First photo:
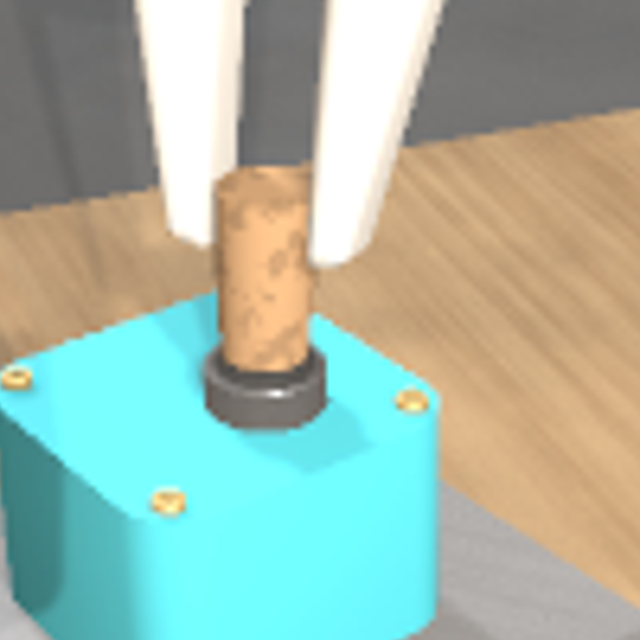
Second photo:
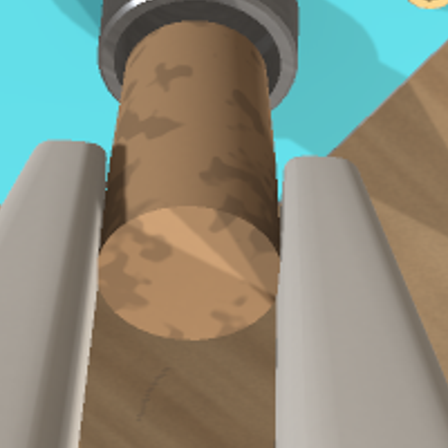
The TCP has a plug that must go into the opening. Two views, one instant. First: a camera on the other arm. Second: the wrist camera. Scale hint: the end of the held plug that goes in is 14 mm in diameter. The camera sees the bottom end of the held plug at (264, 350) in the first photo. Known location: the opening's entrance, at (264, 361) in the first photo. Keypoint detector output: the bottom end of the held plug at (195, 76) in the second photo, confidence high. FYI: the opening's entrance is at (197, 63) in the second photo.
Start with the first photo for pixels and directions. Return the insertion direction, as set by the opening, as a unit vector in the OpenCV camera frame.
[-0.08, 0.92, 0.40]
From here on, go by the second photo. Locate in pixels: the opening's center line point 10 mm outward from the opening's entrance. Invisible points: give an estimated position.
(191, 142)
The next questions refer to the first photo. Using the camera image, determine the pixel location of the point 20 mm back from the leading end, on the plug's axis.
(267, 220)
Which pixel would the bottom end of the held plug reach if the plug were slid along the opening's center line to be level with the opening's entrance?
(264, 361)
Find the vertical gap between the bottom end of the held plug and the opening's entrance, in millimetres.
1.7 mm
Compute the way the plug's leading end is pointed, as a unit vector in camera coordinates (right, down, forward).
[-0.11, 0.93, 0.35]
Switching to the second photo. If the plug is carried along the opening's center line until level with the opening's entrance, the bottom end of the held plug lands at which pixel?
(196, 63)
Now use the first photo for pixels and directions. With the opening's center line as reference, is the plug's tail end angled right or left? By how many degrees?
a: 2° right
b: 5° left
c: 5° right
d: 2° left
a
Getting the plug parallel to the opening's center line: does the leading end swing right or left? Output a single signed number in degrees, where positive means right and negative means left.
2
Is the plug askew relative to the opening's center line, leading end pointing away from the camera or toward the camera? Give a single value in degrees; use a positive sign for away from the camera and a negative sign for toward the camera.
-2
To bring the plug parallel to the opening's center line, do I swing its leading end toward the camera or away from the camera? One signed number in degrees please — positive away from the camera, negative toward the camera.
2
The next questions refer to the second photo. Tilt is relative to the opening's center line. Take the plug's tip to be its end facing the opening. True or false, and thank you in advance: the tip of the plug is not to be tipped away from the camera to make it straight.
True
